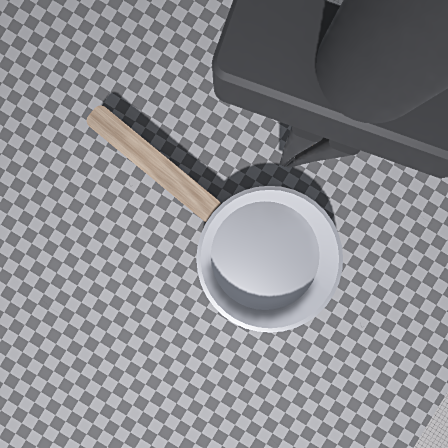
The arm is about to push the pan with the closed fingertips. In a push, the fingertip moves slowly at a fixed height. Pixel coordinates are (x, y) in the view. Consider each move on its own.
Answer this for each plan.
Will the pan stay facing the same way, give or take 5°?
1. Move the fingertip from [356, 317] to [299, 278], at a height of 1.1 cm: Yes.
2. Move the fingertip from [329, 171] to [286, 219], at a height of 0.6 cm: Yes.
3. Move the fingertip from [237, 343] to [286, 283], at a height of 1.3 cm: No.
